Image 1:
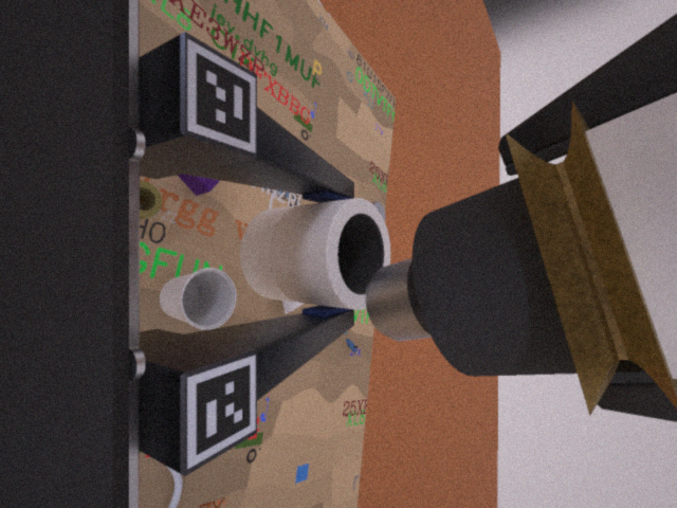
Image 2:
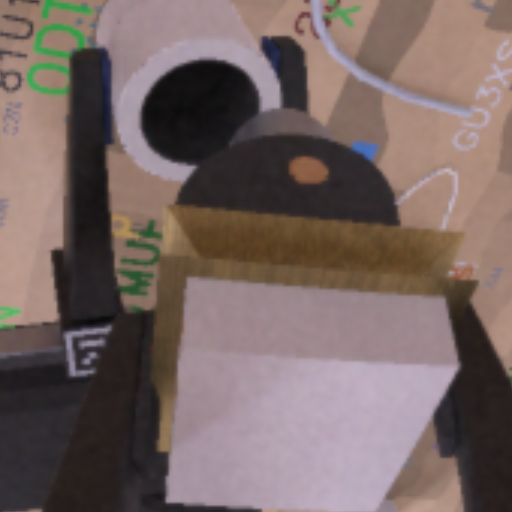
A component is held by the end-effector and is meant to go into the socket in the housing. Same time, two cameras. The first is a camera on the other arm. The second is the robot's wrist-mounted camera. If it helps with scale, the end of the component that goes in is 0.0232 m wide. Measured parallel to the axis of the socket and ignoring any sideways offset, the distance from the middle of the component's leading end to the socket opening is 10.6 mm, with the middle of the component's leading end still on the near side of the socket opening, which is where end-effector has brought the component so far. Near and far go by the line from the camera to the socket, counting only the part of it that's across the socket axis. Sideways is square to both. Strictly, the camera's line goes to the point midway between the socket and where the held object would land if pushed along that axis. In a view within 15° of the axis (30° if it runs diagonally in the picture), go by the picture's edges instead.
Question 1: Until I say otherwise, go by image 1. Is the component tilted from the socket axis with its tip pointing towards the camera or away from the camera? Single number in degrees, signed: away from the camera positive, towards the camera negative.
6
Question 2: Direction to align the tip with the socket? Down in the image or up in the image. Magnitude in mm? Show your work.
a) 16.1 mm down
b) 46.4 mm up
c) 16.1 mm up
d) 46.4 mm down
Tip at [385, 304], socket at [363, 254]
Gap along the axis ≈ 10.6 mm
Pushed straight in, it lands at [358, 301]
Its miss has a component of 47.7 px down in the image
Scale that way ≈ 2.97 px/mm
Offset = 47.7 / 2.97 = 16.1 mm
Answer: c
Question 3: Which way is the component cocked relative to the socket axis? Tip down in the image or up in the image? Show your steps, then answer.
Tip at [385, 304]
50 mm back along its center line: [566, 266]
If it were straight, that would be at [579, 325]
The difference has a component of 58.4 px up in the image
At about 4.55 px/mm, that's 58.4 / 4.55 = 12.8 mm
Its back end leans asin(12.8 / 50) = 15° that way, so its tip points down in the image
Answer: down
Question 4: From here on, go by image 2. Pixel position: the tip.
[281, 143]
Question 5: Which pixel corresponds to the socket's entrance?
[201, 114]
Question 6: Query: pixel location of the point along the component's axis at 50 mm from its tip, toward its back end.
[289, 323]
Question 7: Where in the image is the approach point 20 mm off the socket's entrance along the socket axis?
[222, 164]
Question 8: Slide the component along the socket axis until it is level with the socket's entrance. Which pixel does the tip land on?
[267, 118]
